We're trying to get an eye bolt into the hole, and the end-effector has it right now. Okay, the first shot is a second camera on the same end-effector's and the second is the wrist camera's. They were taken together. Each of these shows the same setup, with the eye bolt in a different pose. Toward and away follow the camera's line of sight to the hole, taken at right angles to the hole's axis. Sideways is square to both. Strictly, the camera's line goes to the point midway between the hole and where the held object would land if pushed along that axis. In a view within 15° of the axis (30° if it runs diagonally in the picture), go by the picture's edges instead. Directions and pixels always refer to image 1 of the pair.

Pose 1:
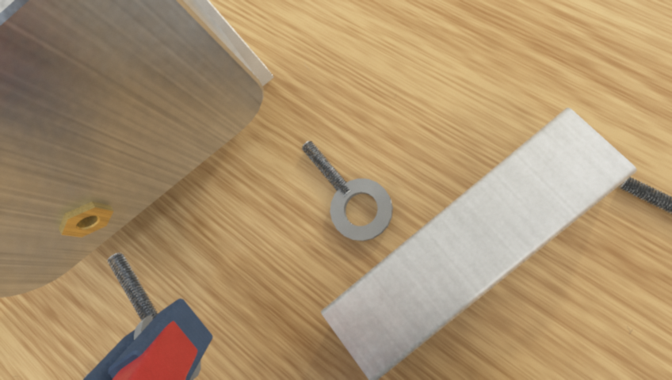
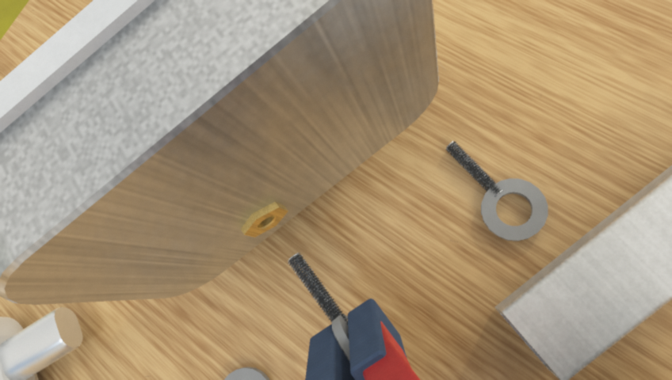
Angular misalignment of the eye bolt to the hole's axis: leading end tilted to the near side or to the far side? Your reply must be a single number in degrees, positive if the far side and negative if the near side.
0

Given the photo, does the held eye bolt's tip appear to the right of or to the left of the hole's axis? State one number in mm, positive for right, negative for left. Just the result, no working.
+1.7

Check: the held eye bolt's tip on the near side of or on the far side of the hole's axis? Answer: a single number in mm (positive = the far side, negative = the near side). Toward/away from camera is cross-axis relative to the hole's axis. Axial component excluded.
+2.6
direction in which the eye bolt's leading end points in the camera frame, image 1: [-0.60, -0.75, 0.28]

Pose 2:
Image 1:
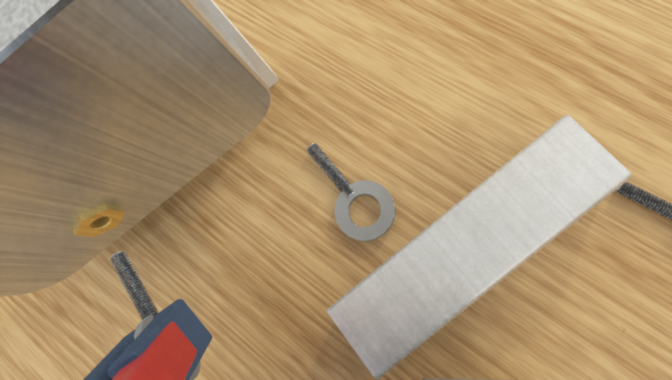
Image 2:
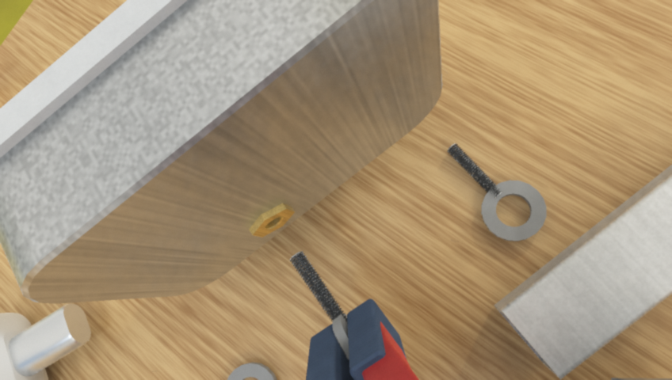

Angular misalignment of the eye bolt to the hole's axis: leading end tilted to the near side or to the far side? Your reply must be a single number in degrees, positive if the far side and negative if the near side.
0

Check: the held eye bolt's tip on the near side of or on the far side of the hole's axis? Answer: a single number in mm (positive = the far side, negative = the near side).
-0.3
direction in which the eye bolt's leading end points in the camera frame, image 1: [-0.57, -0.77, 0.29]

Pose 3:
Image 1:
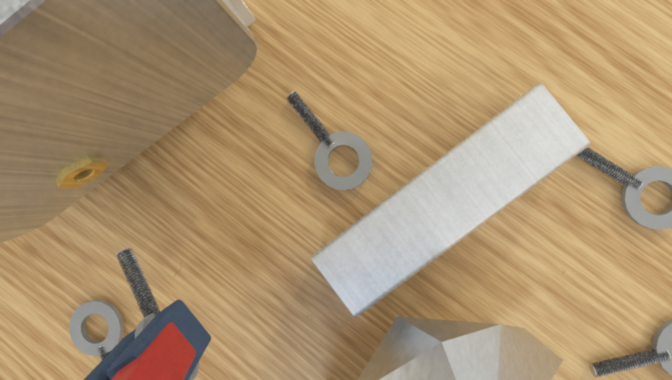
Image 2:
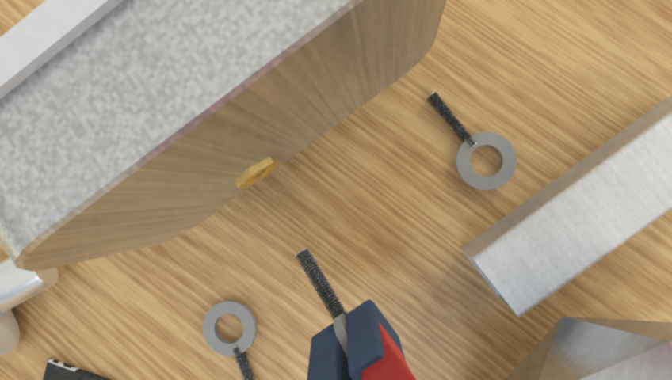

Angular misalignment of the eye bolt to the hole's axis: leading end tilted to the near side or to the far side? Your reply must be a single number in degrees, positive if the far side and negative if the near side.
+12

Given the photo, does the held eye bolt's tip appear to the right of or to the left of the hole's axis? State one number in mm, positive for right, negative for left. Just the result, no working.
-1.8

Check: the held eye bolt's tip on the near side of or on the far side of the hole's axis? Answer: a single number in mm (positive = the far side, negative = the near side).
+1.2
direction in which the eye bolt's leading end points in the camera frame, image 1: [-0.52, -0.79, 0.31]
